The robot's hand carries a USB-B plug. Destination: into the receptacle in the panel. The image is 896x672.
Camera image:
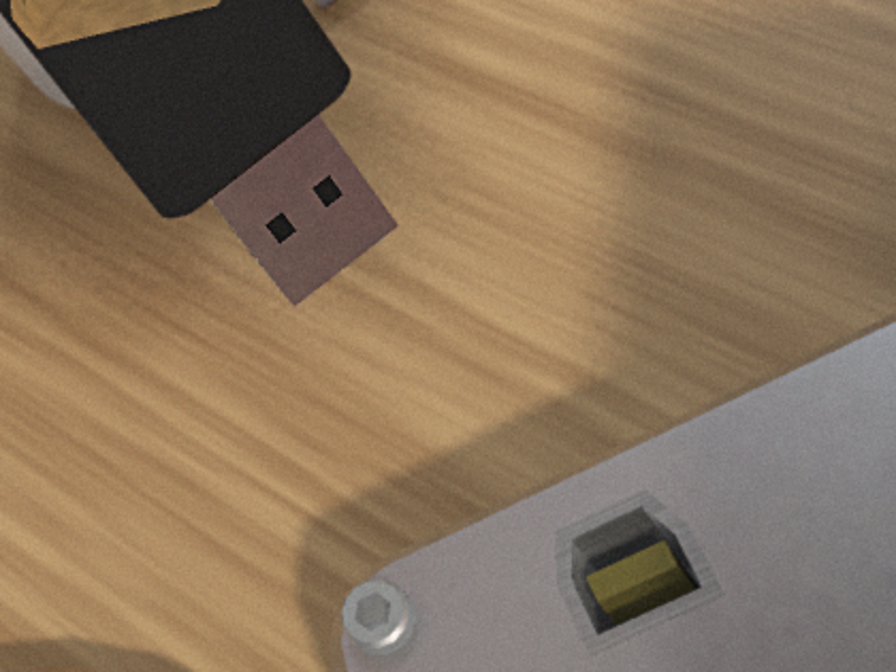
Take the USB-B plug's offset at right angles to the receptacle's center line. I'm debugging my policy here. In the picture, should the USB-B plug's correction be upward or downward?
Downward

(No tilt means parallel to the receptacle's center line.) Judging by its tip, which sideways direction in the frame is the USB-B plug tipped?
Right

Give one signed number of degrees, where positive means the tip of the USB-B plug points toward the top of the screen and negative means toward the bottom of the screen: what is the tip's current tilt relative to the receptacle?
-11

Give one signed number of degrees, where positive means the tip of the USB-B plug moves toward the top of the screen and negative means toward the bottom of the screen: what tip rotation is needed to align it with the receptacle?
11

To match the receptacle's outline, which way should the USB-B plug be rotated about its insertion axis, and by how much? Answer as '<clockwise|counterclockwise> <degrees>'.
clockwise 15

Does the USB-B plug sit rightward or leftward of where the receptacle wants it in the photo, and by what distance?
Leftward, 3.0 mm

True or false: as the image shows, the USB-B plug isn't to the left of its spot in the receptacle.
False

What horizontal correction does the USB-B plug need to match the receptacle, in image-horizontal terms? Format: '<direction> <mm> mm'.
right 3.0 mm
